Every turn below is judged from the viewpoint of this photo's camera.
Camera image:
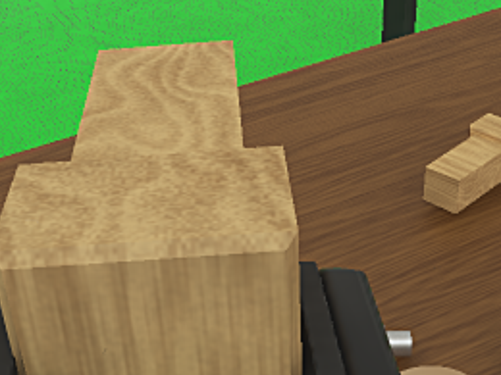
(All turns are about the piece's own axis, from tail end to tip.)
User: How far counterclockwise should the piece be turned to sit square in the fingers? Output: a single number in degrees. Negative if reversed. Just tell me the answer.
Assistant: -4
